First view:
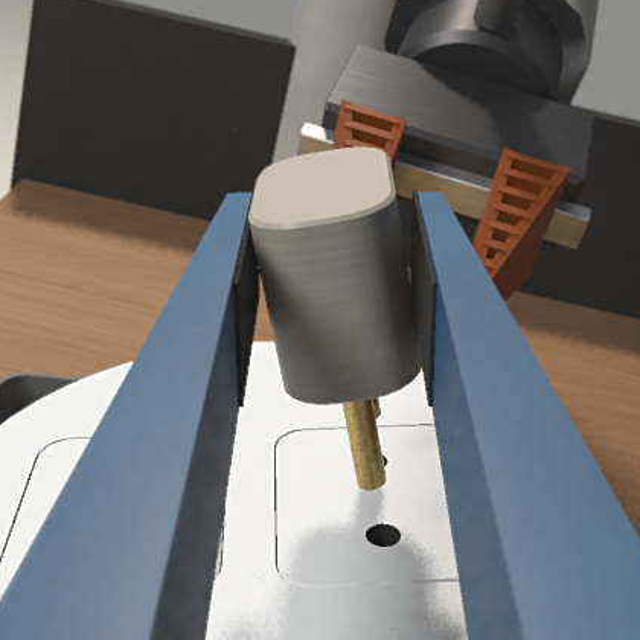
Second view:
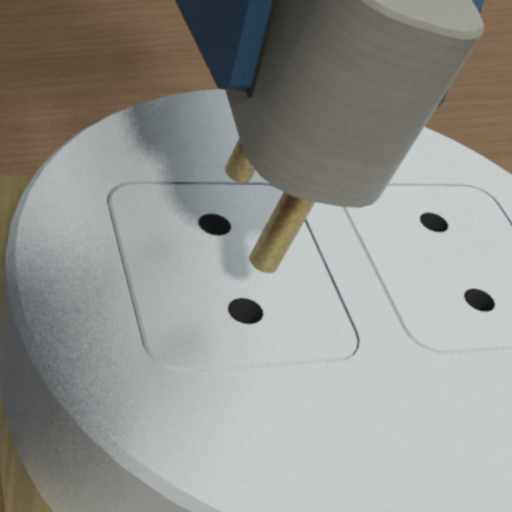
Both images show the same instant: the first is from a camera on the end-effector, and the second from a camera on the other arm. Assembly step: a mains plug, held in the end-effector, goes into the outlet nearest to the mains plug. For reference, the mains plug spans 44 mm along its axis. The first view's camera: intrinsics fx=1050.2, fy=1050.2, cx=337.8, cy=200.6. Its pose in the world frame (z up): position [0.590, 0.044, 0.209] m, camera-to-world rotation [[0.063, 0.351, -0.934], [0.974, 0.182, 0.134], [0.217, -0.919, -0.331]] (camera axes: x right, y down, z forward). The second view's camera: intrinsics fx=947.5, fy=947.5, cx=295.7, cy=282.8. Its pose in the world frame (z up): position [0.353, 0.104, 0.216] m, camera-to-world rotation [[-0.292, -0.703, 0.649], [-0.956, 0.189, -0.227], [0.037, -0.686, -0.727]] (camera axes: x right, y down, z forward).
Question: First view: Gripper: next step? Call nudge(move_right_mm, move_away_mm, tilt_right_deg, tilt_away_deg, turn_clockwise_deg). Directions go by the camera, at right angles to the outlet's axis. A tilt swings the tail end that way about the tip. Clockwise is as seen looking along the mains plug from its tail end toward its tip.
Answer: nudge(1.1, 0.6, 9, -2, -3)
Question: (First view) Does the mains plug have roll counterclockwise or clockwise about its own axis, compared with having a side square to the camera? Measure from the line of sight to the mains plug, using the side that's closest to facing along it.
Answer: Clockwise
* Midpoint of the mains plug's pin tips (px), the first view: (370, 448)
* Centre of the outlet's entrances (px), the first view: (377, 496)
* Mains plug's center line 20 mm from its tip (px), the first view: (349, 333)
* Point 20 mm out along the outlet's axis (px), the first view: (378, 385)
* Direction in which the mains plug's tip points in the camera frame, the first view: [0.17, 0.93, 0.32]
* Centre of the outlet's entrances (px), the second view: (229, 265)
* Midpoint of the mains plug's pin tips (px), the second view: (249, 218)
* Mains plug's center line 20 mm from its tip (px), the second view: (304, 110)
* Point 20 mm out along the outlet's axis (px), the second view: (258, 161)
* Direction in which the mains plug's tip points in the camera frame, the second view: [-0.40, 0.68, 0.62]
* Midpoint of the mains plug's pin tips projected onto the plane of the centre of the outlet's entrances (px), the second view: (236, 263)
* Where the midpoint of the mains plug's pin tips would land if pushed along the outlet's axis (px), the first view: (369, 498)
